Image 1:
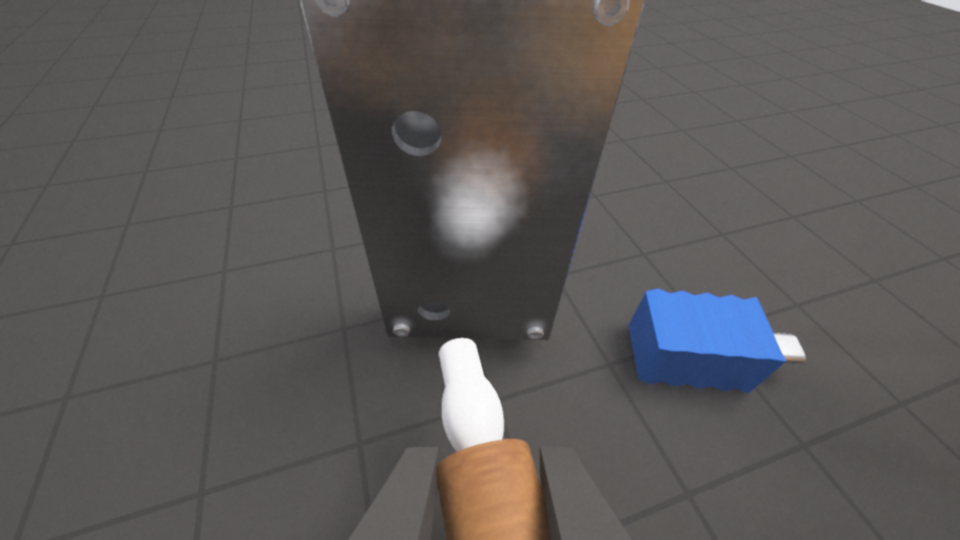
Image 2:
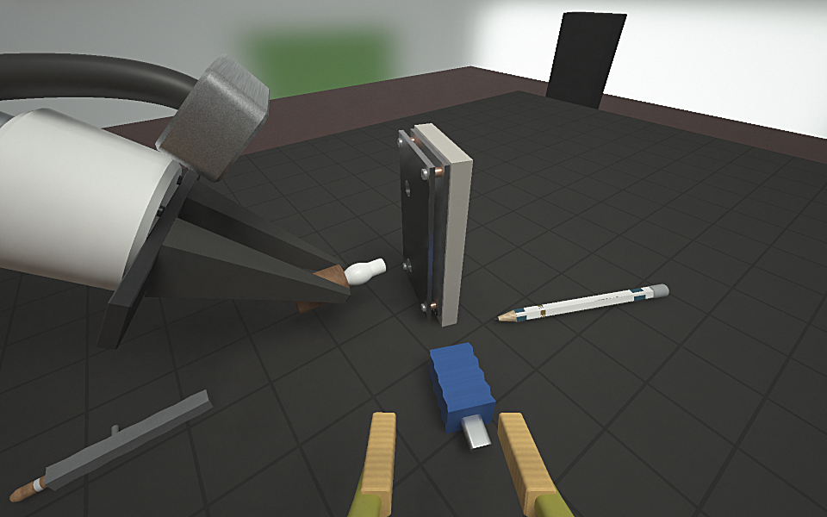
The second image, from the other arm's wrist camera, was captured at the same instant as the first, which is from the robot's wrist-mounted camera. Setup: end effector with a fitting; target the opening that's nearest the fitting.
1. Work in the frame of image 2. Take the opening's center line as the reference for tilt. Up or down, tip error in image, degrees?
Up 9°

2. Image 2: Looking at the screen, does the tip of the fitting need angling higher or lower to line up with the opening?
Lower

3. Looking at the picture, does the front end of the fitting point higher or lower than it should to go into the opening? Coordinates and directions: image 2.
higher

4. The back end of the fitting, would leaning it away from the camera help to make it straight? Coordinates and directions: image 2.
Yes

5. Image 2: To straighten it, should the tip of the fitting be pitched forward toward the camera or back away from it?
The tip should be pitched forward toward the camera.

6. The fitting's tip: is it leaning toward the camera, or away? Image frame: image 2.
away

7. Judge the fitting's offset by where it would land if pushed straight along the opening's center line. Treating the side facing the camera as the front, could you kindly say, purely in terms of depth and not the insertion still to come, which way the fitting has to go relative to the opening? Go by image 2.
Toward the back

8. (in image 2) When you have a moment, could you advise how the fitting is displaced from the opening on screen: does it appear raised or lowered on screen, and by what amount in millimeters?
Raised, 3.8 mm

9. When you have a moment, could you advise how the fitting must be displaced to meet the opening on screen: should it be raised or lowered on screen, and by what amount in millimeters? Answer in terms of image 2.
Lowered, 3.8 mm

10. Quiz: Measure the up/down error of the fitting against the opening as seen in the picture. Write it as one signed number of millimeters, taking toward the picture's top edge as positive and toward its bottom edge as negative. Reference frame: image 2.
+3.8 mm
